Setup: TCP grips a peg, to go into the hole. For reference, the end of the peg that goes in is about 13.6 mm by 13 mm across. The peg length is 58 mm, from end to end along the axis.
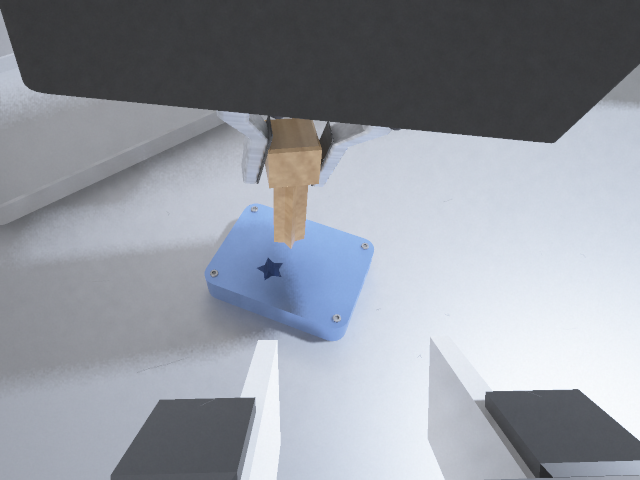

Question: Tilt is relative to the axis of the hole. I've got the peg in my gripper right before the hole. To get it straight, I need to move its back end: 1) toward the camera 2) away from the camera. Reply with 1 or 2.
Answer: 1
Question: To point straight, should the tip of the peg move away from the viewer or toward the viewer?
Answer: away
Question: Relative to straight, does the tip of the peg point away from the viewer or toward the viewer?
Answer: toward
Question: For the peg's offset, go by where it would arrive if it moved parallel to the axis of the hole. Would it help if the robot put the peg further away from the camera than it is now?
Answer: Yes
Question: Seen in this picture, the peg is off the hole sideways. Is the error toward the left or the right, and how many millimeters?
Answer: Toward the right, 8.8 mm
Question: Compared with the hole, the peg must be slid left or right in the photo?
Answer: Left
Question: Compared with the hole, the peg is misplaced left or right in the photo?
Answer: Right
